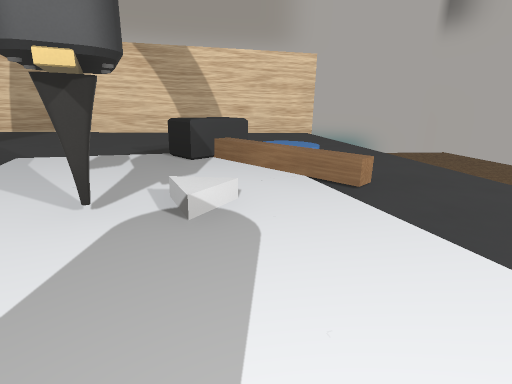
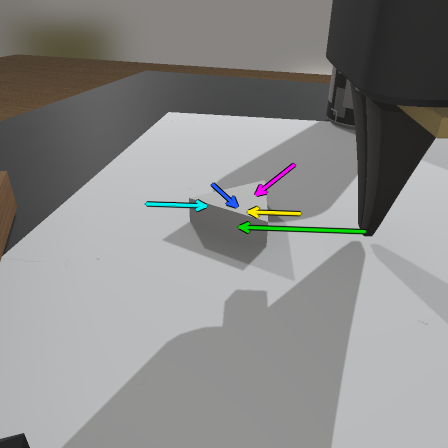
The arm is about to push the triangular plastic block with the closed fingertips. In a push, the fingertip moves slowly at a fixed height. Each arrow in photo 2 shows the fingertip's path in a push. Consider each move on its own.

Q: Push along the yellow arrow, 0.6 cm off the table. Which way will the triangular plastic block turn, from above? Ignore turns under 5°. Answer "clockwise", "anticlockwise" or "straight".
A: straight

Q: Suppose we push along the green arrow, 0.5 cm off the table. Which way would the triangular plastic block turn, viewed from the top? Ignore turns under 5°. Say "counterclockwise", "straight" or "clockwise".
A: clockwise
